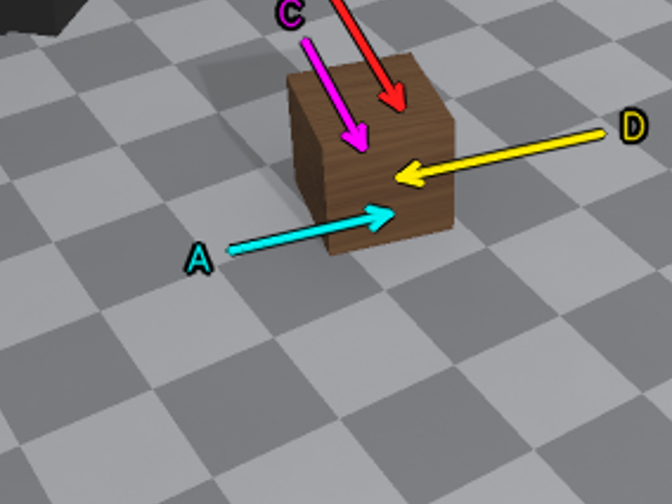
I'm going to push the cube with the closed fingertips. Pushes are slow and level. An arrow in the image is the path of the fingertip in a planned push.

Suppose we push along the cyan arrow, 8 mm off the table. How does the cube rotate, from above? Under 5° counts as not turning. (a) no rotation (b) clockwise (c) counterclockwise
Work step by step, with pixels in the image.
The push goes from [231, 250] to [389, 213].
In the image, it goes mostly right.
The center of mass is at [370, 153]. Projected to the push's height, it's at [371, 180].
The push's line passes below the center of mass.
Pushing right, below the center of mass, turns it counterclockwise.
Answer: c
